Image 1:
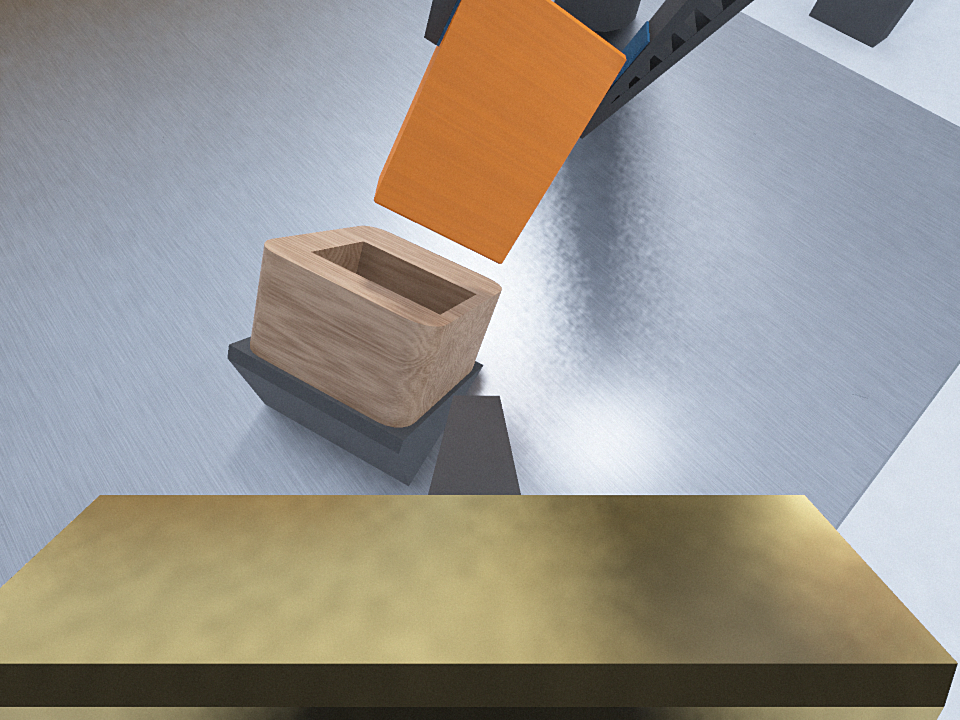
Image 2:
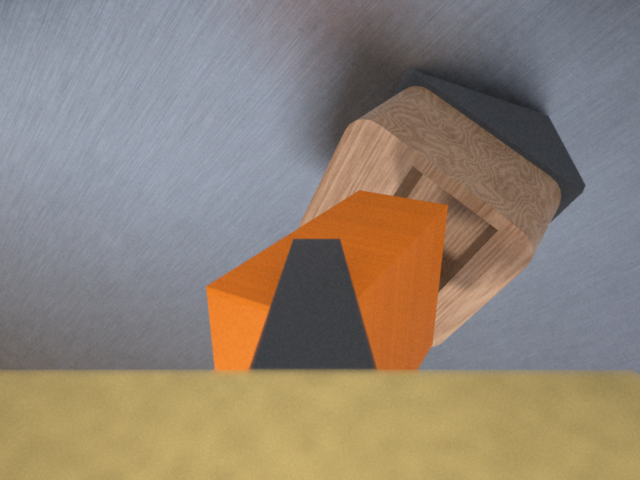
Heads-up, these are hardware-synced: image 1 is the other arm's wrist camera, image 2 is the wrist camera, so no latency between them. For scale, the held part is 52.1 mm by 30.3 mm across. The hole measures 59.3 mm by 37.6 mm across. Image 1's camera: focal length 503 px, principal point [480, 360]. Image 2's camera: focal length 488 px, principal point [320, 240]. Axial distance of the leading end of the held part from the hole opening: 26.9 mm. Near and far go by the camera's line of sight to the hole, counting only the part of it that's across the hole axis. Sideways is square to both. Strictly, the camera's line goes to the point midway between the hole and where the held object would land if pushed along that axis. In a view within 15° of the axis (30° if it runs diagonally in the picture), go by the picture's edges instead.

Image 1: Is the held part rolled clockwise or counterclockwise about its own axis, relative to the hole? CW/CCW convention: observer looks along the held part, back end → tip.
Counterclockwise
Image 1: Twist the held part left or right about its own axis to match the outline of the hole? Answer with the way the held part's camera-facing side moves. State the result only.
Left
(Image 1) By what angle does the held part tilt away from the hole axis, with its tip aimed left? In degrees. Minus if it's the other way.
10
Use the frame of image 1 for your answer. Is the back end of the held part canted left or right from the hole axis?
Right
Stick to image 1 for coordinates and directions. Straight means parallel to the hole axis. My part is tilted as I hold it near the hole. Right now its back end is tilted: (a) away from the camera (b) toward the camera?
b
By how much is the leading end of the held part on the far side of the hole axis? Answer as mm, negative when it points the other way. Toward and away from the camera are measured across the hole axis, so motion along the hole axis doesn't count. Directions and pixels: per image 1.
-4.6
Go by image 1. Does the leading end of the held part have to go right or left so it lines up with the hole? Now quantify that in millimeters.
9.7 mm left
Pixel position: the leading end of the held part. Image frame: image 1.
[438, 221]
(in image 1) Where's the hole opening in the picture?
[397, 274]
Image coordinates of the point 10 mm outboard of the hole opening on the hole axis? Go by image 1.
[404, 251]
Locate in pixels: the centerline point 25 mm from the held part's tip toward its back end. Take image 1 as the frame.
[469, 162]
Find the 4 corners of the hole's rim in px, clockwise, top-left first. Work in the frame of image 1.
[310, 251], [363, 241], [476, 294], [440, 314]
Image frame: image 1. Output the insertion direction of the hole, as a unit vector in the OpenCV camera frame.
[-0.32, 0.84, 0.43]
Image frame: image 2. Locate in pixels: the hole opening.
[414, 247]
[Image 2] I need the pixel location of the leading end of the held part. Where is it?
[397, 267]
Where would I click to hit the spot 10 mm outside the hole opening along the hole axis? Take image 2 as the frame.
[404, 260]
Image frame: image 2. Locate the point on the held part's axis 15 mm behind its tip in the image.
[380, 286]
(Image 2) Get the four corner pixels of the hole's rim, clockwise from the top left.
[412, 166], [498, 230], [416, 315], [350, 261]
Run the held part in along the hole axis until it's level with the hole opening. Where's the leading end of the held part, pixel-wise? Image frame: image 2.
[428, 231]
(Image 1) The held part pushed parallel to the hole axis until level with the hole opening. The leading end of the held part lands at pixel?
[419, 284]
